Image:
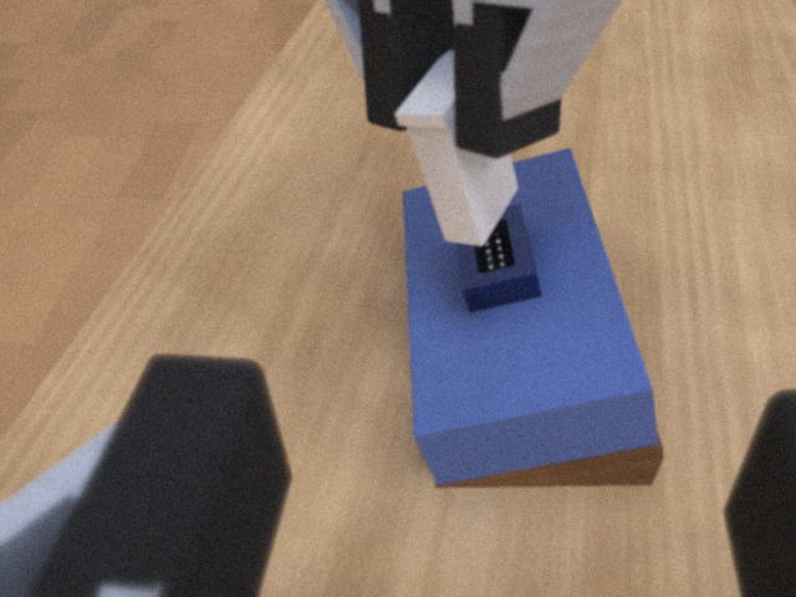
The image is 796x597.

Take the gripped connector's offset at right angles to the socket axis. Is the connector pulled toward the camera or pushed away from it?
pulled
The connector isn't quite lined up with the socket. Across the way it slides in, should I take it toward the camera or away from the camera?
away
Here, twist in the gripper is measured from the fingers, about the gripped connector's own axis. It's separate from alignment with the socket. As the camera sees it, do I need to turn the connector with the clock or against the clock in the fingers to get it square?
with
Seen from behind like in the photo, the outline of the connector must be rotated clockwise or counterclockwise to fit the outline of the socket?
counterclockwise
